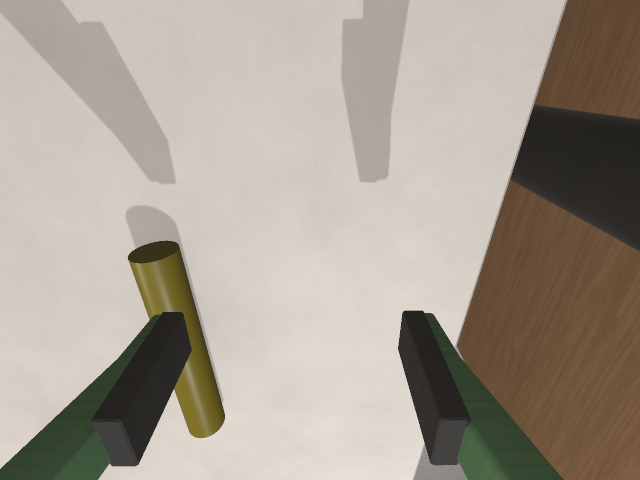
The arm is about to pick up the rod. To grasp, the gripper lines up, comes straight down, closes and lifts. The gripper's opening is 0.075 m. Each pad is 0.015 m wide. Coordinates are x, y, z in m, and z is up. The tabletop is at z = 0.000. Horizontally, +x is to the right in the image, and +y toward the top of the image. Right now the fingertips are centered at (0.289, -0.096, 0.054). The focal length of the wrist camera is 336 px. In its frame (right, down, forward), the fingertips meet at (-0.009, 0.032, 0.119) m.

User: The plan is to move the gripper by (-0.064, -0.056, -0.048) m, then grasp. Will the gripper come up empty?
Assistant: No

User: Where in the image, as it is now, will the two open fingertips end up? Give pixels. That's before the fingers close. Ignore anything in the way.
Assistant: (120, 350) and (255, 350)

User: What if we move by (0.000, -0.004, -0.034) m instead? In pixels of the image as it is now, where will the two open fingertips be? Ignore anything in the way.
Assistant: (216, 286) and (382, 285)

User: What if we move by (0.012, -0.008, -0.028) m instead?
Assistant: (240, 303) and (410, 302)

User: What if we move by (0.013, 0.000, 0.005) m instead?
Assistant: (221, 341) and (441, 340)

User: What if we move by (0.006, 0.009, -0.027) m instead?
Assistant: (221, 270) and (401, 269)

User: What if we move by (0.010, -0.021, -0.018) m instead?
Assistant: (235, 340) and (410, 339)

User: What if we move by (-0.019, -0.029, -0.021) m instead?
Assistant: (173, 349) and (340, 348)
